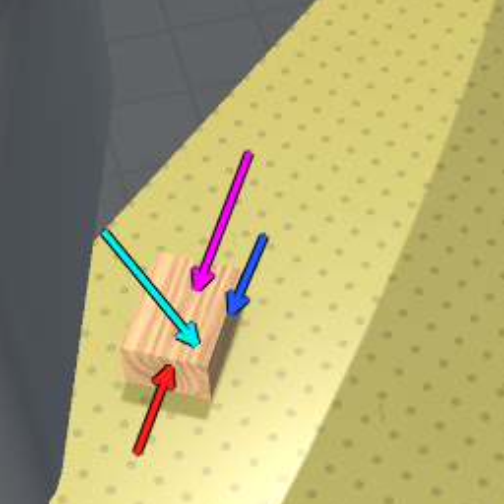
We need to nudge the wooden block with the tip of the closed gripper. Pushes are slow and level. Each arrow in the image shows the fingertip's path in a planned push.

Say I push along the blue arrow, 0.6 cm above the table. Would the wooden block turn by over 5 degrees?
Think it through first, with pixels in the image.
The push goes from (263, 237) to (231, 310).
In the image, it goes mostly down.
The center of mass is at (184, 324). Projected to the push's height, it's at (185, 329).
The push's line passes right of the center of mass.
Pushing down, right of the center of mass, turns it clockwise.
Answer: Yes
